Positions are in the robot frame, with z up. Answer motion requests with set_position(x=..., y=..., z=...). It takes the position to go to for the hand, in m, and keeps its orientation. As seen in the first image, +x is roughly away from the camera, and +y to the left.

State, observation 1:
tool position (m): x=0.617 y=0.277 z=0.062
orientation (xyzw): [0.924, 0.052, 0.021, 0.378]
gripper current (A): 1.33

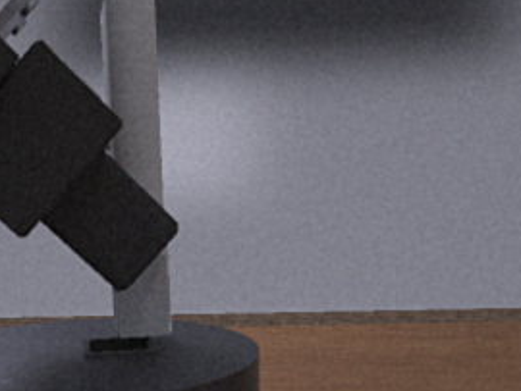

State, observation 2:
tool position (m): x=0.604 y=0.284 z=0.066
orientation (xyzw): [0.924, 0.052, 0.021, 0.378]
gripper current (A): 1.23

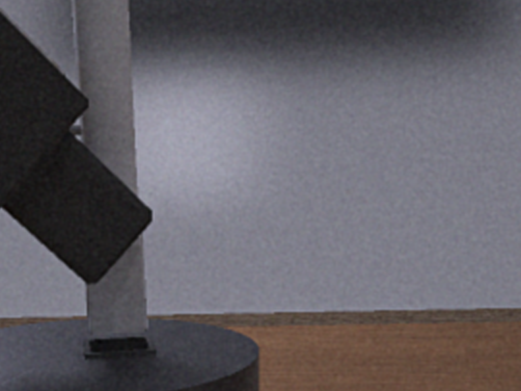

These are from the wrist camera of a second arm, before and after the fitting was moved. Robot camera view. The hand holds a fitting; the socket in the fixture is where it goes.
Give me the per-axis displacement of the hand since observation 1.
x=-0.013 y=0.007 z=0.004

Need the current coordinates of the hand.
x=0.604 y=0.284 z=0.066
